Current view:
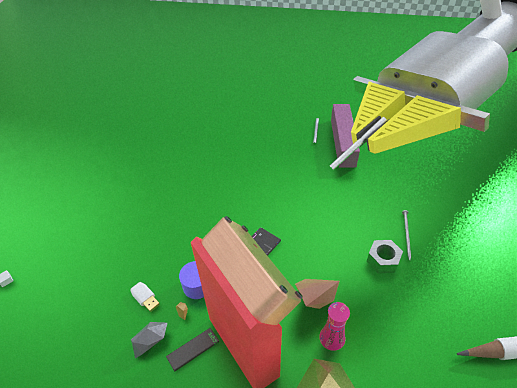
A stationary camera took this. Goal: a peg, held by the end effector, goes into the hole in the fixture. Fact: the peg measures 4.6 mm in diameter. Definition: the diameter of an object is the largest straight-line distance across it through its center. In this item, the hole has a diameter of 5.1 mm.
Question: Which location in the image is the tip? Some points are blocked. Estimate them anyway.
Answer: [331, 168]
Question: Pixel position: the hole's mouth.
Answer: [255, 245]
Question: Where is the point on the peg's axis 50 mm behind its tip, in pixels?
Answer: [380, 123]
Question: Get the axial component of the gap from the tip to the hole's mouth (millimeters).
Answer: 84 mm
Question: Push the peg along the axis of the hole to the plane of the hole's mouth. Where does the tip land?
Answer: [255, 246]
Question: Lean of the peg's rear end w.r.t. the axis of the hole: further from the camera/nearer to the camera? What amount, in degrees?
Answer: Further, 6°
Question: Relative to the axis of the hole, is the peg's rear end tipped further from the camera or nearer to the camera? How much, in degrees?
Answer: Further, 6°
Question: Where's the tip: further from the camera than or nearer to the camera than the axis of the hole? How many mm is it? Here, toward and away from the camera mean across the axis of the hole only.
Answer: Hard to tell from this view: probably between 10 mm nearer and 7 mm further. I'd look again from closer, or from another side.
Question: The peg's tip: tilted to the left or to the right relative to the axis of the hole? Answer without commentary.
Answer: Left
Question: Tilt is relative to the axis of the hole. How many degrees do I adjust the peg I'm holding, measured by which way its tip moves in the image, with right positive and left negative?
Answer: 3°
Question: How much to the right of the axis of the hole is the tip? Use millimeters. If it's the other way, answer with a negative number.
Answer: 0
